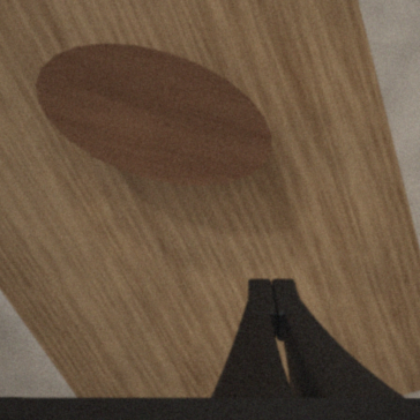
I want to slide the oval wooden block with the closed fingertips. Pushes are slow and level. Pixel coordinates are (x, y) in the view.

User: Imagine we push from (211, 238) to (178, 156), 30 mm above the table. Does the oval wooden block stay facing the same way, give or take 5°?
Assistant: Yes.
